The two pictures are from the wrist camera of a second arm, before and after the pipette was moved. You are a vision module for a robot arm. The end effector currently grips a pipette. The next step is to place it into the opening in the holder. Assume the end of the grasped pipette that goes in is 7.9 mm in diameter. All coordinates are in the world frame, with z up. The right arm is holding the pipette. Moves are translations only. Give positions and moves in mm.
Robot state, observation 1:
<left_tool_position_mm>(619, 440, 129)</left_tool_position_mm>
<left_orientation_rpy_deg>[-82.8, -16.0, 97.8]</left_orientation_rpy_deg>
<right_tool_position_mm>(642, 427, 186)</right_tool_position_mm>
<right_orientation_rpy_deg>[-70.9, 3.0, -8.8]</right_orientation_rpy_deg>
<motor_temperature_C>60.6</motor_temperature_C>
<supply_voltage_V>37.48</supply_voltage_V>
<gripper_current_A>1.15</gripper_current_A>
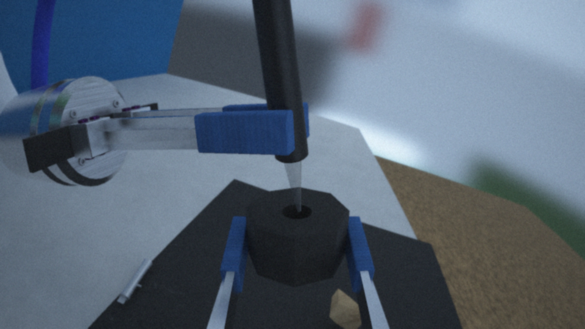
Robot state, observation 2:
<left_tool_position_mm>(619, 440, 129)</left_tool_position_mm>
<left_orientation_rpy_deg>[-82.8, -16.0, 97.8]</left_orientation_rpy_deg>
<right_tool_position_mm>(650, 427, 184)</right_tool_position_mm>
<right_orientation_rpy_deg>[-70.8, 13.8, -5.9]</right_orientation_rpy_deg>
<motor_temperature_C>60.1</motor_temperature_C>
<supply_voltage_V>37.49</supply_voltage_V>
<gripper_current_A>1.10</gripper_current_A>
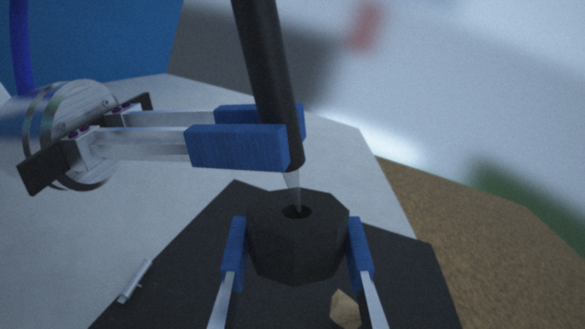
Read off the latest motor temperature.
60.1 C
